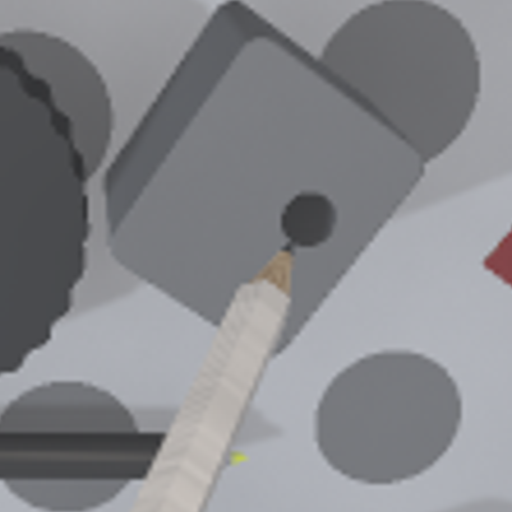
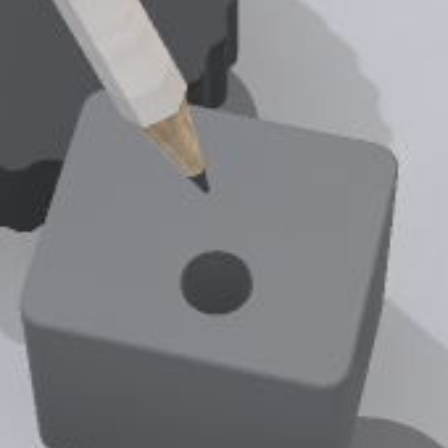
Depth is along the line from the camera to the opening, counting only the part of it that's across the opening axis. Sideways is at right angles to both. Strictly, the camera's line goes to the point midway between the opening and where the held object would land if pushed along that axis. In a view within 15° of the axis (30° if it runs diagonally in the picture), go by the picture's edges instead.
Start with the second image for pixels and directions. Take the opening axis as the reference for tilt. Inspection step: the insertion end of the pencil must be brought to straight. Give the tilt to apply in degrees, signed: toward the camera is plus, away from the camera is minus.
-17°
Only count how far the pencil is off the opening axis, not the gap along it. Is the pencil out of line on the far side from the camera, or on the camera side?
On the far side from the camera, 4.5 mm.
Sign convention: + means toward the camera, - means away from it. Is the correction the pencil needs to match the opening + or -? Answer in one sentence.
The correction is +.
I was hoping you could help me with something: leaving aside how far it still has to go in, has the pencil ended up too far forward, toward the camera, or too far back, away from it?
back
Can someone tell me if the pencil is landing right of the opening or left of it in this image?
It's landing left of it.
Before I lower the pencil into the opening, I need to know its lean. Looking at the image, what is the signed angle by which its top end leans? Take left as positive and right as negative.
23°
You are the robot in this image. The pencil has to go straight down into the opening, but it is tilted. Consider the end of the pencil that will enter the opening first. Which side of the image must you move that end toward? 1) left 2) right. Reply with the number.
1
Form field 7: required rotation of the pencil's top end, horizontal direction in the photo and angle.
Right, 23°
